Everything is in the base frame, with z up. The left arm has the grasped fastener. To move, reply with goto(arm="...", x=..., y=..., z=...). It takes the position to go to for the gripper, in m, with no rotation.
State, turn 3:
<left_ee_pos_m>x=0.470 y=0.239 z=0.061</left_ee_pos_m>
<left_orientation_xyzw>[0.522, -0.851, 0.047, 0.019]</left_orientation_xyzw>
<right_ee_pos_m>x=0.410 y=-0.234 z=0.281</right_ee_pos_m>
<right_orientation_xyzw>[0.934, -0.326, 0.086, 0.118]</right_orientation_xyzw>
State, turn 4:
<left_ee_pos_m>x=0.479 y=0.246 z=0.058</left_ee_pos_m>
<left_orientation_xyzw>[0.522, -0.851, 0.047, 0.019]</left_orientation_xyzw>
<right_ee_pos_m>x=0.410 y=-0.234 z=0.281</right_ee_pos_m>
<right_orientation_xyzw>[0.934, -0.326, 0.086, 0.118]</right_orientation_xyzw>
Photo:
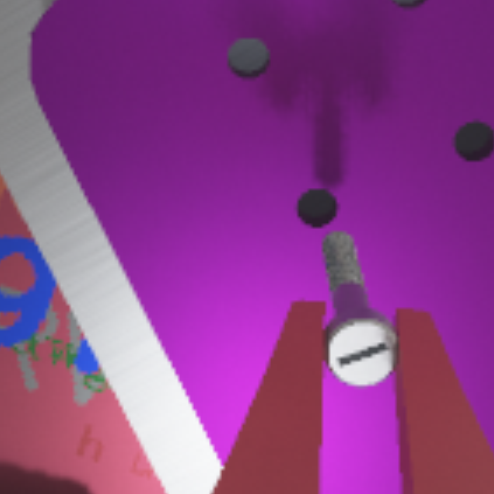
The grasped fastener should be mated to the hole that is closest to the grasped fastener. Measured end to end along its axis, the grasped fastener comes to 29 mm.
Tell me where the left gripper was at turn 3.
x=0.470 y=0.239 z=0.061
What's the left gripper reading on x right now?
0.479
